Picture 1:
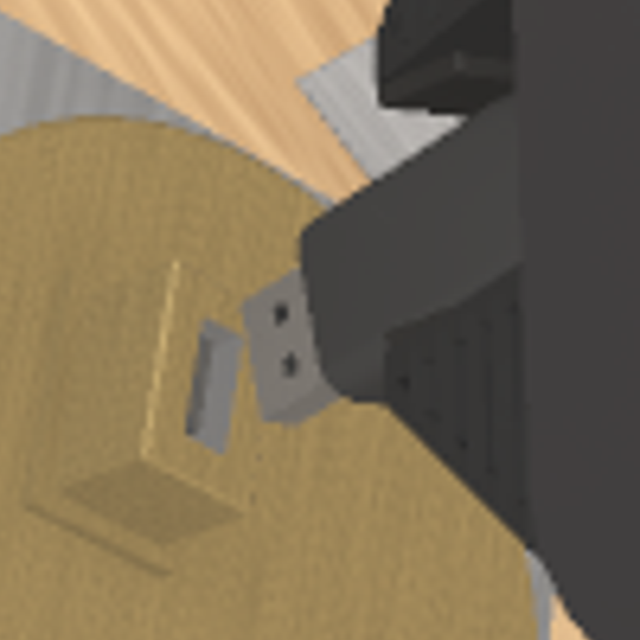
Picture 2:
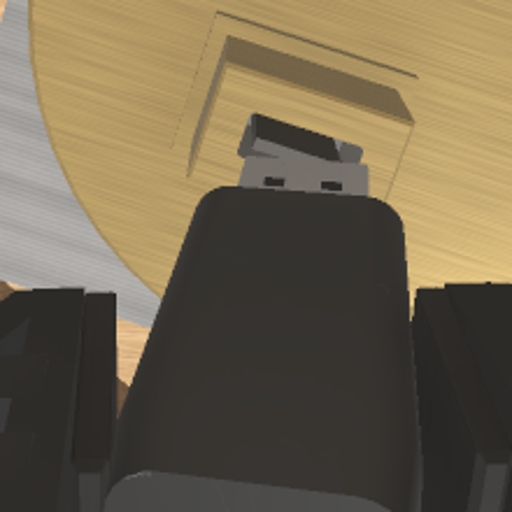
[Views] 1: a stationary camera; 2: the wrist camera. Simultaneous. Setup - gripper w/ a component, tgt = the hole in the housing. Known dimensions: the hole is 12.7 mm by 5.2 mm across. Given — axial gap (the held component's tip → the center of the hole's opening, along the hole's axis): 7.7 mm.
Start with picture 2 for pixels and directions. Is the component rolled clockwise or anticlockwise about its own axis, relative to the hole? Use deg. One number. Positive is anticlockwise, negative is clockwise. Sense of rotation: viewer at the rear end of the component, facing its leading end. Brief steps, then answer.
Across its leading end, its midline runs from (245, 175) to (367, 184)
Matched to the hole, that would run from (248, 159) to (364, 201)
So it's rolled about 17° anticlockwise
=> 17
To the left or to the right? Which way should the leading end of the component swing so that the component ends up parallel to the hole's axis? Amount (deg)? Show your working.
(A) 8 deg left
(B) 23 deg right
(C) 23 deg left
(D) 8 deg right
Leading end at (305, 180)
30 mm back along its center line: (279, 366)
If it were straight, that would be at (334, 343)
The difference has a component of 57.7 px to the left
At about 14.57 px/mm, that's 57.7 / 14.57 = 4.0 mm
Its rear end leans asin(4.0 / 30) = 8° that way, so its leading end points to the right
=> A
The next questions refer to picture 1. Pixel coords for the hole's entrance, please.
(214, 385)
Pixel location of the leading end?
(267, 365)
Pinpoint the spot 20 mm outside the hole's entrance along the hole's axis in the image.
(358, 329)
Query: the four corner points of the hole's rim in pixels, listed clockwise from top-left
(203, 315), (243, 337), (225, 456), (183, 434)
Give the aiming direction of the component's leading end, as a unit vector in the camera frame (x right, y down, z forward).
[-0.62, 0.39, 0.69]
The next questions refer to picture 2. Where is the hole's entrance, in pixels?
(300, 152)
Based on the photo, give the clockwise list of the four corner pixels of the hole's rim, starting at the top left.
(251, 111), (364, 148), (348, 192), (235, 155)
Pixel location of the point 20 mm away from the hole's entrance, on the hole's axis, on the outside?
(313, 231)
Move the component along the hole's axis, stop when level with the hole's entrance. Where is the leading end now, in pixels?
(301, 153)
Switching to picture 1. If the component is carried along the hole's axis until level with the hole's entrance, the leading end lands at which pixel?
(212, 386)
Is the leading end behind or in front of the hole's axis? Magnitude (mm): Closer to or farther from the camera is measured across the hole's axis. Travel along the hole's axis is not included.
In front, 0.2 mm
